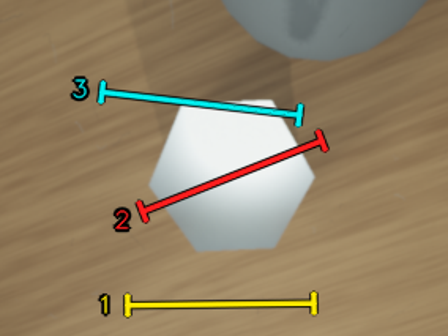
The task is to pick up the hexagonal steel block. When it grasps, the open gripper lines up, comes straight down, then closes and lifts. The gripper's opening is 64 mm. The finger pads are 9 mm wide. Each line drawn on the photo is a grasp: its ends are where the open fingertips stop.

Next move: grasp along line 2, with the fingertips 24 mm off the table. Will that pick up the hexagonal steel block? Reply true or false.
true
